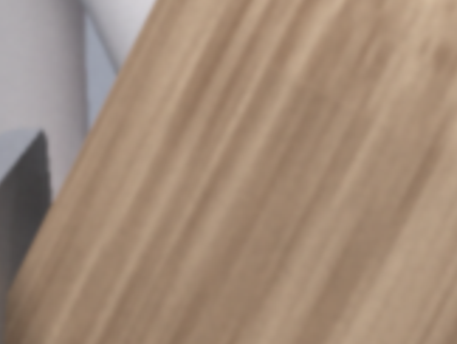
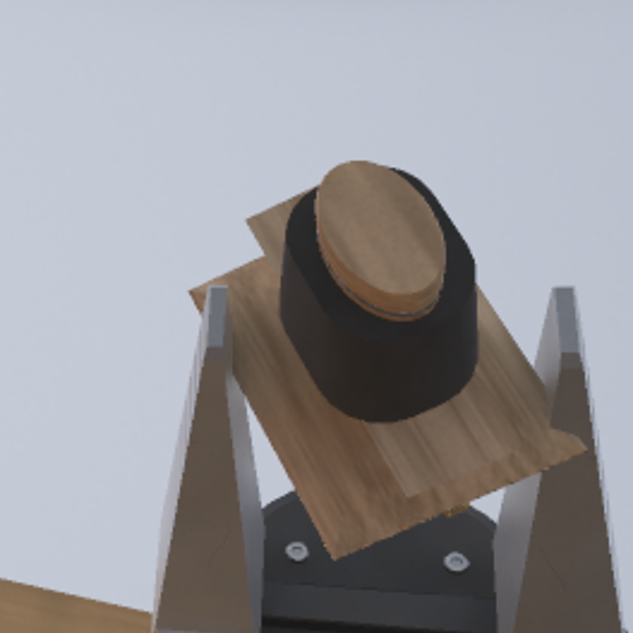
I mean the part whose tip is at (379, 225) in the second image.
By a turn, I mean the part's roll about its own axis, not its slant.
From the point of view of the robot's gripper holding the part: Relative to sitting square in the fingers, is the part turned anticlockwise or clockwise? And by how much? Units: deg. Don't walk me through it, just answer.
Clockwise, 28°
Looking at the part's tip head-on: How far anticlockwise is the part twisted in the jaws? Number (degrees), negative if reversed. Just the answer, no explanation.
28
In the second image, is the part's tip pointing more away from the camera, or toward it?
Toward
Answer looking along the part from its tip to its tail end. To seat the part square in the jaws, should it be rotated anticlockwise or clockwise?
Clockwise
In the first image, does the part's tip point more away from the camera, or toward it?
Away
